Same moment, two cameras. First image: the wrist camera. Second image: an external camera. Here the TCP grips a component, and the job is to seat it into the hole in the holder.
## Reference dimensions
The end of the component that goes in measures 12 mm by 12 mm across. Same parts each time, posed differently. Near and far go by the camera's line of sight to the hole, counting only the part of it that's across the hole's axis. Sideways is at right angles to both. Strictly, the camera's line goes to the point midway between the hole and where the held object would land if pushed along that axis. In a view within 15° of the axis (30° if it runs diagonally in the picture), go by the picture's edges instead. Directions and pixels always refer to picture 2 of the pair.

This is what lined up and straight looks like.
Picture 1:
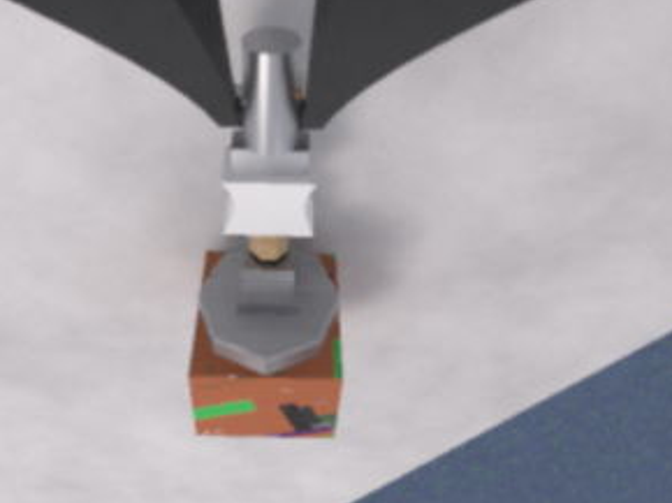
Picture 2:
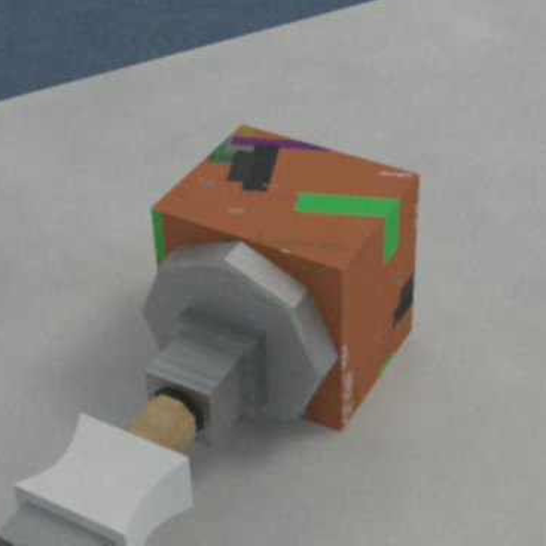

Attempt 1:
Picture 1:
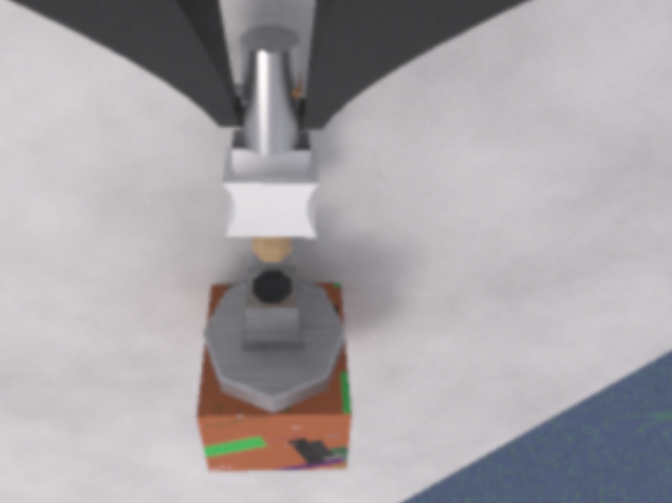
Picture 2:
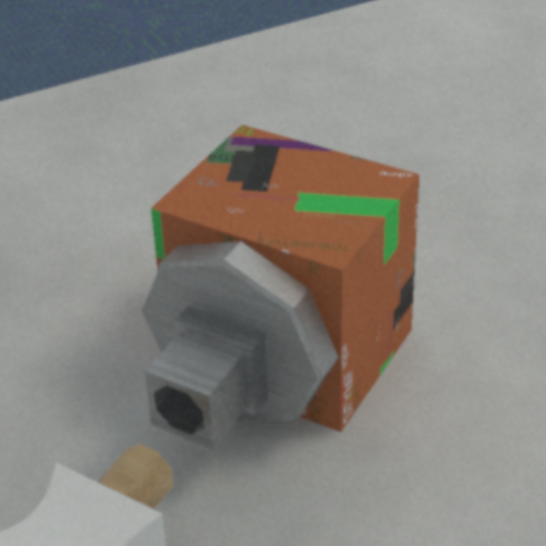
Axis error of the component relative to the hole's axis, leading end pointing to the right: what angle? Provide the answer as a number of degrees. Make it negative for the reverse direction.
+1

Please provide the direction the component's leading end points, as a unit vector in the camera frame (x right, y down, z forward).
[0.49, -0.52, 0.70]

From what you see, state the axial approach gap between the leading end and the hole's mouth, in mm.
11.5 mm
